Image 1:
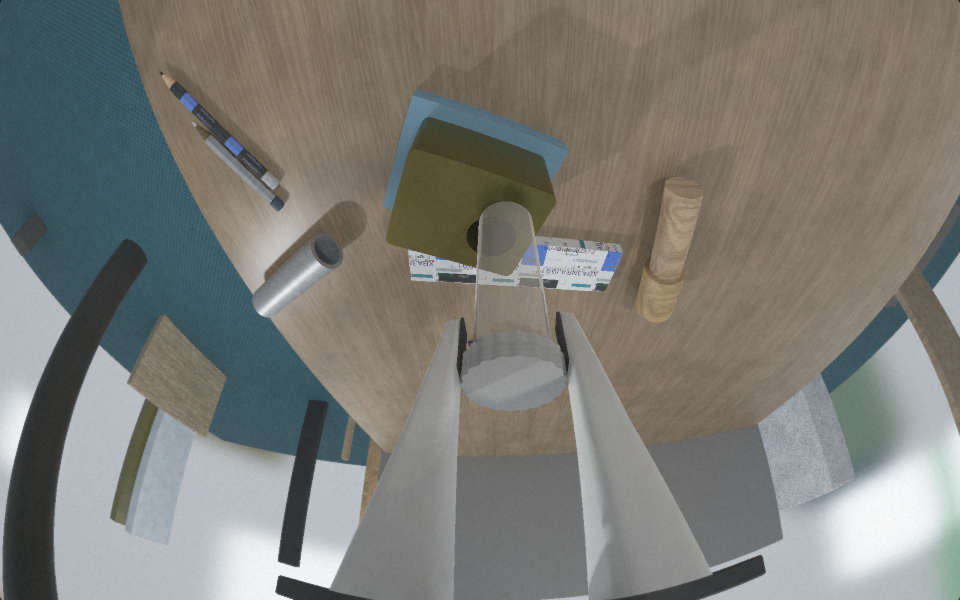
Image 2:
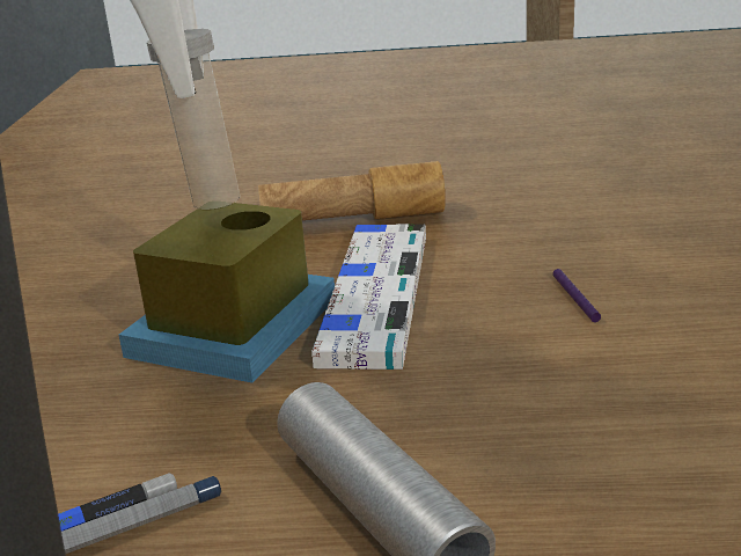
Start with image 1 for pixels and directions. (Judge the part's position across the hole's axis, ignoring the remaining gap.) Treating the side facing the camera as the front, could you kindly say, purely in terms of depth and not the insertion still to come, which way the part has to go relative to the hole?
Toward the back

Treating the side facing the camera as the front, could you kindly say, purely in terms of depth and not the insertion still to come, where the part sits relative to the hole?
In front of it

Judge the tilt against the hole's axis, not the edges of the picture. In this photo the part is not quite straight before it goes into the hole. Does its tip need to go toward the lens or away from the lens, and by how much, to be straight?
Toward the lens, 5°

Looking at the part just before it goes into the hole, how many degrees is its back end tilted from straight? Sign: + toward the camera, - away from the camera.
+5°

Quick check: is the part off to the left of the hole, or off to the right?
It's off to the right.

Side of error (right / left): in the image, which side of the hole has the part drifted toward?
Right
